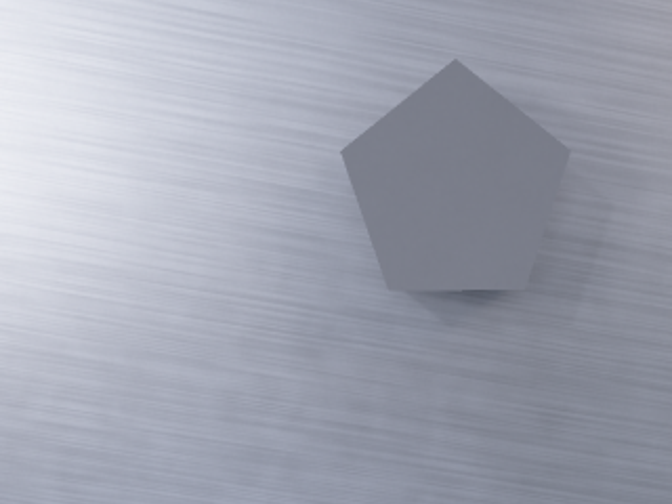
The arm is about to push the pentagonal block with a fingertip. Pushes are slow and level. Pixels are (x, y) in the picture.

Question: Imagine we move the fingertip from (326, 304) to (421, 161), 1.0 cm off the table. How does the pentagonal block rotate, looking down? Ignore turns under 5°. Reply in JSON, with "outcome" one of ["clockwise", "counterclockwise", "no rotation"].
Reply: {"outcome": "clockwise"}
